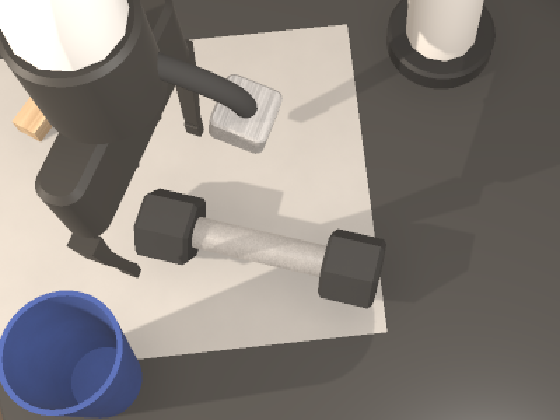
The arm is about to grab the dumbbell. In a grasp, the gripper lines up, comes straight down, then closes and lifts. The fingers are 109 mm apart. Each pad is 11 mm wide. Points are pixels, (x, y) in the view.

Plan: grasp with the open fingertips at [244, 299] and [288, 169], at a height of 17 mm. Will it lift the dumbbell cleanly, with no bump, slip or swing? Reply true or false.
true
